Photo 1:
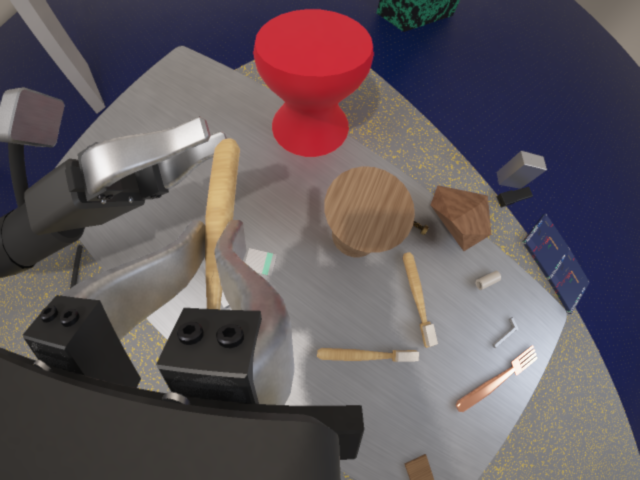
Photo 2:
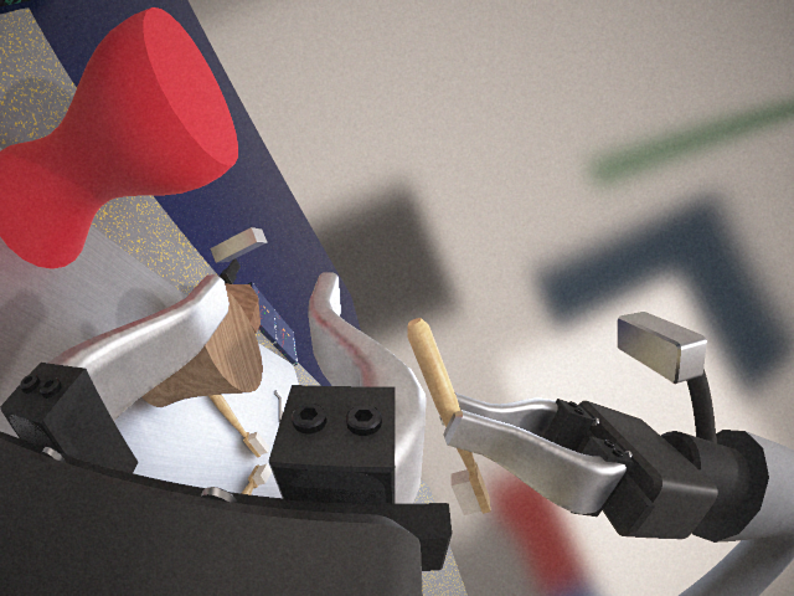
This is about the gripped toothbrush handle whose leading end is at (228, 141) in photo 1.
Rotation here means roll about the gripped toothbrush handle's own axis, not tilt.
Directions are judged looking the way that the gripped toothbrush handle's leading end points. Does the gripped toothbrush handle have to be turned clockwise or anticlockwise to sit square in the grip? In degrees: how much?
8° clockwise
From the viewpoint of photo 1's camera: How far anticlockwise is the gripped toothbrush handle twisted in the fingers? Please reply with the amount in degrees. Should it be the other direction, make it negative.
8
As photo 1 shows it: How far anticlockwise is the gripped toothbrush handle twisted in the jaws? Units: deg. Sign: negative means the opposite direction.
8
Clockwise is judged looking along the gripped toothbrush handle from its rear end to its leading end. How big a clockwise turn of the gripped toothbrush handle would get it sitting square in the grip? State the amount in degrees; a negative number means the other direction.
8
